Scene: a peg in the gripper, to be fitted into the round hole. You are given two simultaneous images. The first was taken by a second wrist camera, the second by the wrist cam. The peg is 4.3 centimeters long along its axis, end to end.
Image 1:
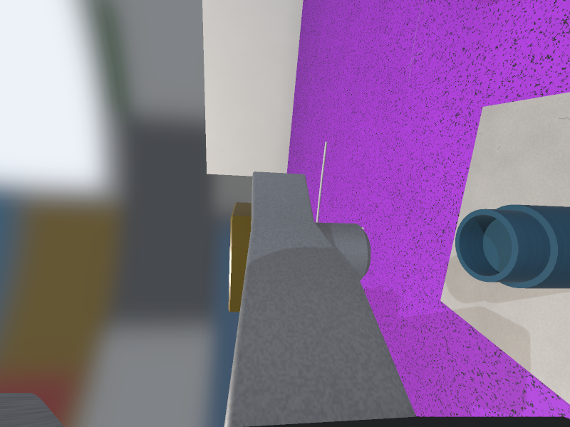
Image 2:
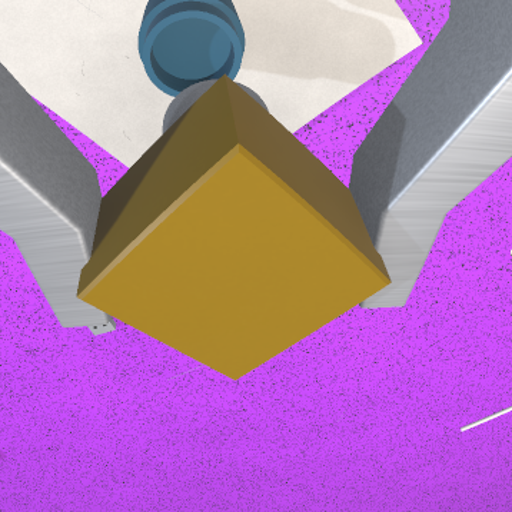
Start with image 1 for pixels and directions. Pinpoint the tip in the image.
x=360, y=252
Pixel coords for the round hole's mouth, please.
x=482, y=245
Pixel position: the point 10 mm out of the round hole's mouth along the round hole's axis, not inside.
x=456, y=244
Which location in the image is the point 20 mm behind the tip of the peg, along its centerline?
x=302, y=251
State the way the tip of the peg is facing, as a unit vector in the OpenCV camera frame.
[0.99, 0.03, 0.12]
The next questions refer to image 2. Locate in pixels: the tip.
x=216, y=123
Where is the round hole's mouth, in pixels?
x=192, y=56
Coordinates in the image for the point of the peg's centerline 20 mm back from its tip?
x=224, y=182
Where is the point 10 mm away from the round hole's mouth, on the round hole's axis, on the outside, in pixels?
x=193, y=69
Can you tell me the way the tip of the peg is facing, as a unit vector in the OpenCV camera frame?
[-0.03, -0.78, 0.62]
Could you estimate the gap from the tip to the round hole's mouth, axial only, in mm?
44.0
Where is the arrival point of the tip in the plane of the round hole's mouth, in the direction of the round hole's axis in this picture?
x=206, y=49
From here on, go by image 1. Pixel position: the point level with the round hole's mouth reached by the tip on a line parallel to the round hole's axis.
x=477, y=254
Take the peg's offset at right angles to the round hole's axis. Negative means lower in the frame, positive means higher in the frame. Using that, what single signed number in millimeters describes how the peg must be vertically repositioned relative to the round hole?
+3.4 mm
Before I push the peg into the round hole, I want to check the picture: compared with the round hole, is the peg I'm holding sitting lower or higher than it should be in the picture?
lower
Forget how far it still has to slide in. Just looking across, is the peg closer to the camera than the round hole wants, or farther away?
farther away
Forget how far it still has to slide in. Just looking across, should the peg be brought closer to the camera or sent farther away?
closer
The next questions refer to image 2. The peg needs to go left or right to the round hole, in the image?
Left
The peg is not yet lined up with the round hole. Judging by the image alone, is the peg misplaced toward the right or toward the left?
Toward the right
